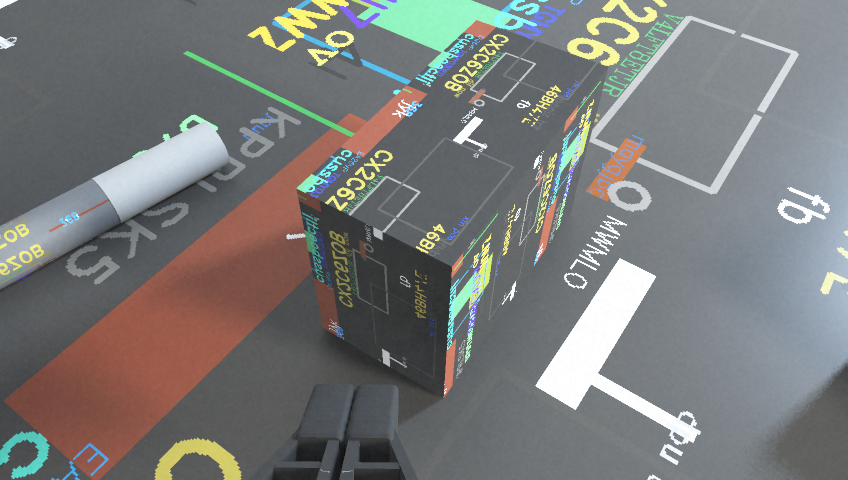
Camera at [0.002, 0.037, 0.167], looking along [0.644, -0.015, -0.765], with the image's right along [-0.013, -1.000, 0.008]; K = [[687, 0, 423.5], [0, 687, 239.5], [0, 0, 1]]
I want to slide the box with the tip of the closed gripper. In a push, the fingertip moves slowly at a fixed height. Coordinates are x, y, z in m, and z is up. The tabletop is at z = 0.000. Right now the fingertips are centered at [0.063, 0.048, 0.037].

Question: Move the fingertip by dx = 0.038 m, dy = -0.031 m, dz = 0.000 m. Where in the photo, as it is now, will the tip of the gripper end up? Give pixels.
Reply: [493, 272]

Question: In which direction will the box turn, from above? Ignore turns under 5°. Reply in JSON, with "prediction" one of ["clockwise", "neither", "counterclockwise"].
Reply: {"prediction": "counterclockwise"}
